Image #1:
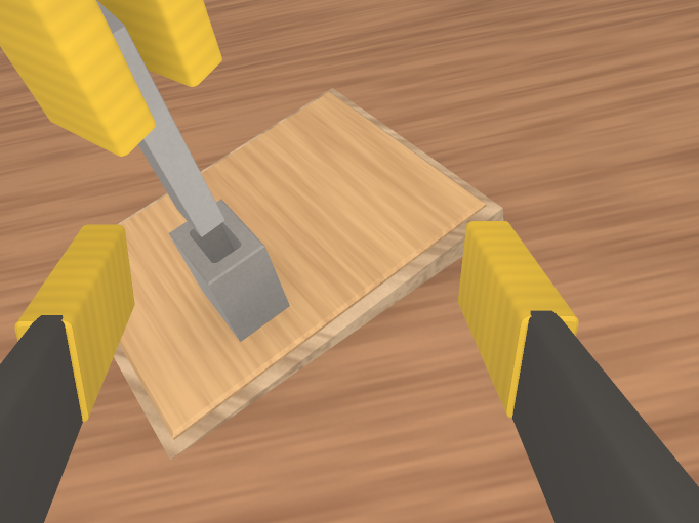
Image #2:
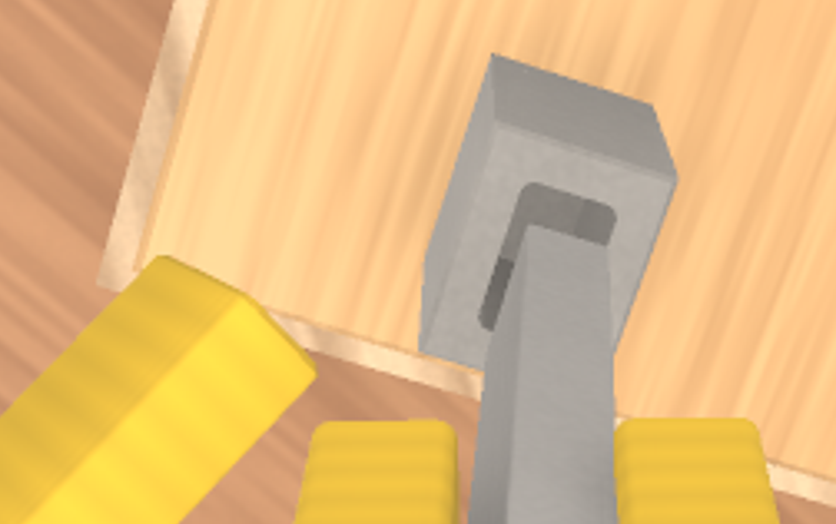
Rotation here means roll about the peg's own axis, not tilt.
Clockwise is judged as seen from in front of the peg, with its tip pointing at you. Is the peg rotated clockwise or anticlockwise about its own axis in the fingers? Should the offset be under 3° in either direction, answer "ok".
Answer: anticlockwise

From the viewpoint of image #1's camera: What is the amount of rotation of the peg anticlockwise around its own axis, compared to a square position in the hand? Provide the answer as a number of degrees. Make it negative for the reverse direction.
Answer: -18

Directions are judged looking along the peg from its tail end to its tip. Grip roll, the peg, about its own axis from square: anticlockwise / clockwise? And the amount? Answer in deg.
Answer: 18° clockwise

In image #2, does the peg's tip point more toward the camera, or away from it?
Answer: away
